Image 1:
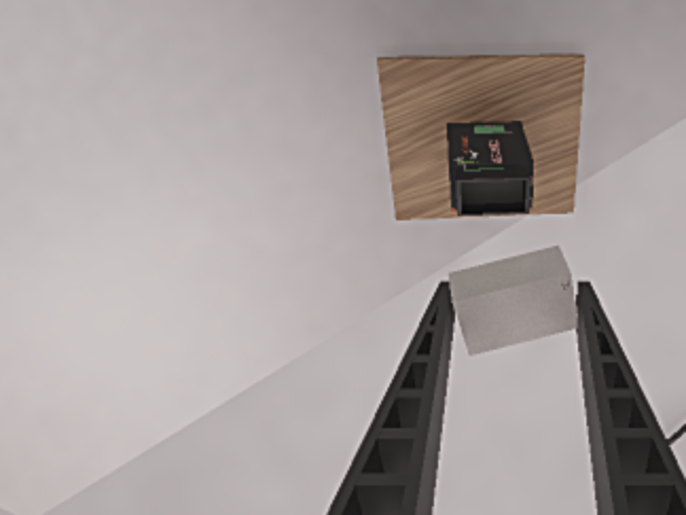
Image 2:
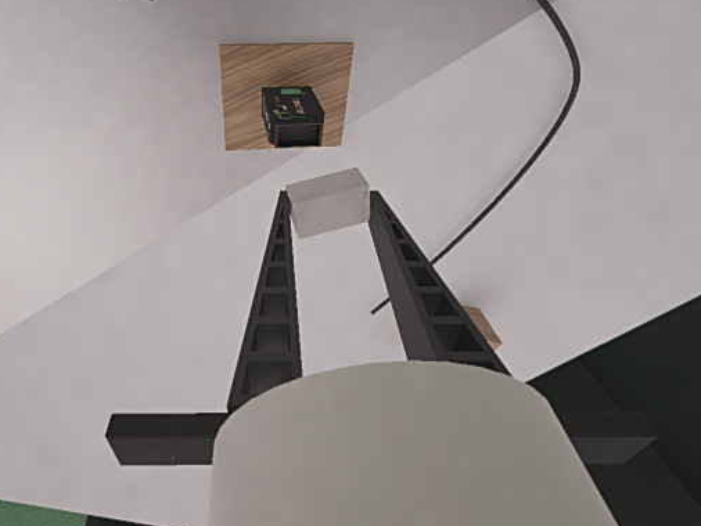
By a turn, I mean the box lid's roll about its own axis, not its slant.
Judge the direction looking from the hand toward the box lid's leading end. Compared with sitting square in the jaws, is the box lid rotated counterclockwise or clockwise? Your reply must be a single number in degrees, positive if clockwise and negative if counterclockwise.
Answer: -10.7
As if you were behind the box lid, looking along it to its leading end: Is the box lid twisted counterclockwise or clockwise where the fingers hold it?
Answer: counterclockwise
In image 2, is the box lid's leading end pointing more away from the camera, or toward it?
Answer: away
